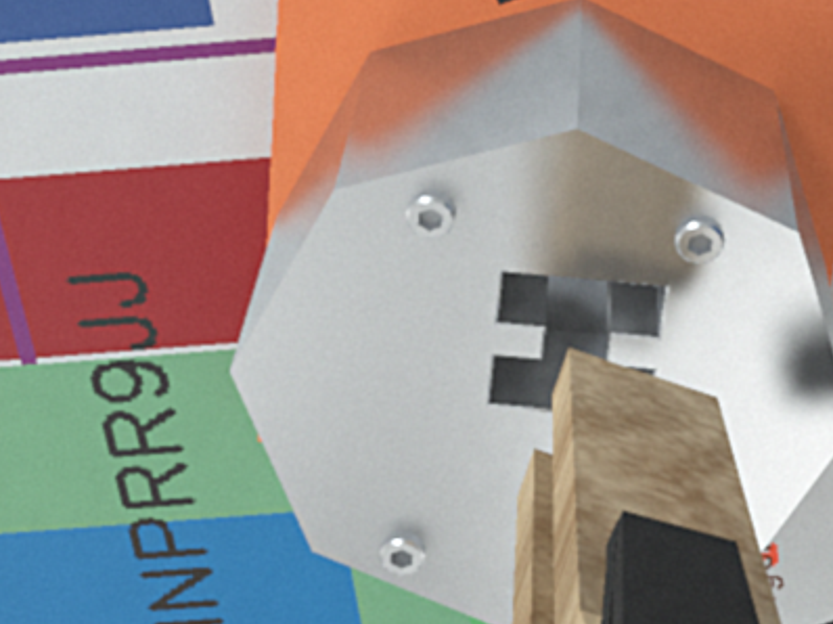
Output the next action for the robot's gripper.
Tilt the held insert's rear end 20° to the far side, pivoting on its tip. Roll it 13° counterclockwise, as seen from its rear end. Shift the held insert 4.5 mm left and 2.9 mm to the near side. Then slide it straight in.
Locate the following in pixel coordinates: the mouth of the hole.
(576, 347)
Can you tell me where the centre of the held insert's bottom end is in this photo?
(617, 442)
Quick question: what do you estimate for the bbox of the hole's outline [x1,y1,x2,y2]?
[489, 273, 664, 418]
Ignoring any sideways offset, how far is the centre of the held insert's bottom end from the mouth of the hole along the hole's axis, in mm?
11.4 mm
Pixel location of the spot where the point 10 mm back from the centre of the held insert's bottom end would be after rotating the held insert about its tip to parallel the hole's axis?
(617, 513)
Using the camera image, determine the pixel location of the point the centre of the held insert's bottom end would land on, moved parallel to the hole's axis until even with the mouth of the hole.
(617, 369)
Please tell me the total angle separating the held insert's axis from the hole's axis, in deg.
21
